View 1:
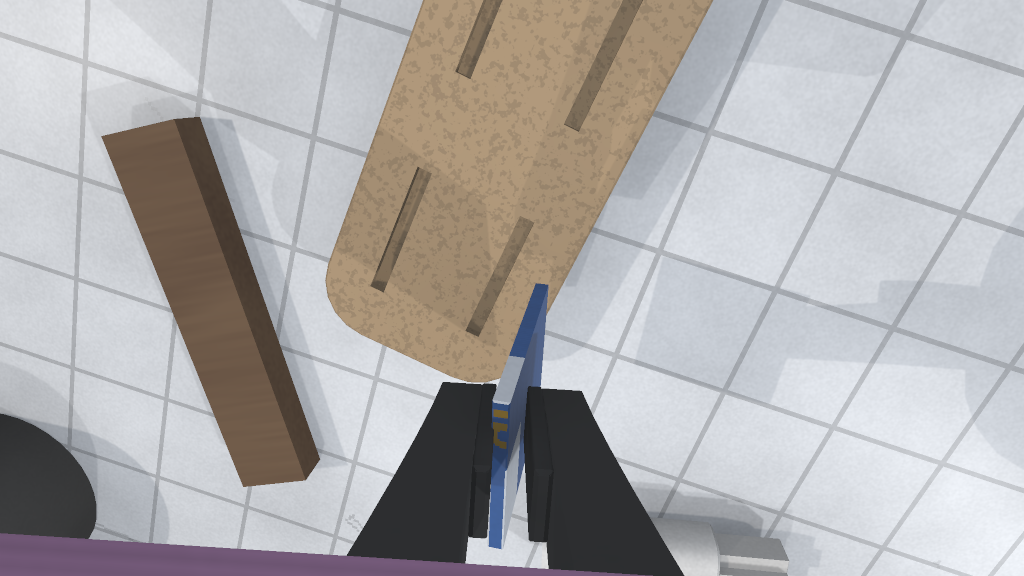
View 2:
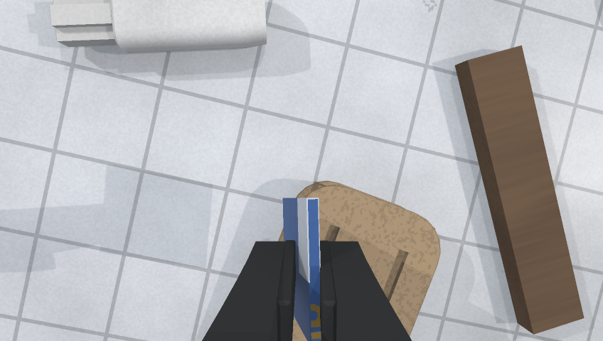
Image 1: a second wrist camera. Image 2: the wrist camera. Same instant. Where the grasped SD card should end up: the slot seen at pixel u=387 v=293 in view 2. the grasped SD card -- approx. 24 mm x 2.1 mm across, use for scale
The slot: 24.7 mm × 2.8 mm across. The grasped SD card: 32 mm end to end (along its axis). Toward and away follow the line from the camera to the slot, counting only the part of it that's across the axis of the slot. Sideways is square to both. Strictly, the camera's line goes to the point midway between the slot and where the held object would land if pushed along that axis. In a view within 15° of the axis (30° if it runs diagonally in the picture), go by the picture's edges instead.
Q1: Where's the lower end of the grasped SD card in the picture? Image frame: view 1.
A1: (537, 346)
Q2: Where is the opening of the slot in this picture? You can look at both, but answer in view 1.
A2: (399, 232)
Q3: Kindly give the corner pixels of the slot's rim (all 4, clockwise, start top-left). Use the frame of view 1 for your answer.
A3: (417, 166), (432, 173), (383, 292), (370, 286)
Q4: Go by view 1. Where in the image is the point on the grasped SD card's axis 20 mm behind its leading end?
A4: (515, 419)
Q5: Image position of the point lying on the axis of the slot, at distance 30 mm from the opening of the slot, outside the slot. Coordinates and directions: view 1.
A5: (336, 285)
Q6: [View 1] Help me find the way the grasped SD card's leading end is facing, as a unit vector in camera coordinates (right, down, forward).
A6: [0.21, -0.43, 0.88]
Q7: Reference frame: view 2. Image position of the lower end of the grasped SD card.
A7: (288, 248)
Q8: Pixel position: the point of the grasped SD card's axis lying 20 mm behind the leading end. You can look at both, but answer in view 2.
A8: (302, 260)
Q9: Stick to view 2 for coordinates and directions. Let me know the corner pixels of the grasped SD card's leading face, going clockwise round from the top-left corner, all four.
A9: (282, 198), (291, 197), (293, 299), (284, 300)
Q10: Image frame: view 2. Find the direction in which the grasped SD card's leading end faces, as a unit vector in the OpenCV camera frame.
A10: [-0.17, 0.06, 0.98]
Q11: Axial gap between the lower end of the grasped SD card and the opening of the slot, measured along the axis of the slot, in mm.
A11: 10 mm
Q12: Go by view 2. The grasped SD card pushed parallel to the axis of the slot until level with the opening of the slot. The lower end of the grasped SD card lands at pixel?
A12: (286, 239)
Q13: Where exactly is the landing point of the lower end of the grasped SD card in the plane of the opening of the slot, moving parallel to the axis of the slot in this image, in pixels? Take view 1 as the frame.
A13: (541, 324)
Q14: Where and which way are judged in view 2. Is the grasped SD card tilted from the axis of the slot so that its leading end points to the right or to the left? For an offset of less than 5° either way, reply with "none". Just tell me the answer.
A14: left
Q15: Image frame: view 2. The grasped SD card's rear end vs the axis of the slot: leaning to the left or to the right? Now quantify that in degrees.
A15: 8° right
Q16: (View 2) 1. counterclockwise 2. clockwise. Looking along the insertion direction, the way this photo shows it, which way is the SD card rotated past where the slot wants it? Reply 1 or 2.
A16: 1
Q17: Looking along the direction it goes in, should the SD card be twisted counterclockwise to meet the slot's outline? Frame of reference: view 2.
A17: No.
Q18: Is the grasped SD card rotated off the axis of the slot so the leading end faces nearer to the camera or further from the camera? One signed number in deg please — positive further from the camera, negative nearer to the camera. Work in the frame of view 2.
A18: 4
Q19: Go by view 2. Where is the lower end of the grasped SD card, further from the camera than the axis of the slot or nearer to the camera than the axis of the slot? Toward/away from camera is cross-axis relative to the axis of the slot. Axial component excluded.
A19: nearer
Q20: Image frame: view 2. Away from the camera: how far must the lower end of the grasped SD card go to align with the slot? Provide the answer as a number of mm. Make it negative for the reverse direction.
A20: 27
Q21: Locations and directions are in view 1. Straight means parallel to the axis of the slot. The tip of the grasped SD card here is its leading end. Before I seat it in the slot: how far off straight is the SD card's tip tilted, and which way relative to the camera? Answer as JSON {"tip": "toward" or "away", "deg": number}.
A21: {"tip": "toward", "deg": 8}
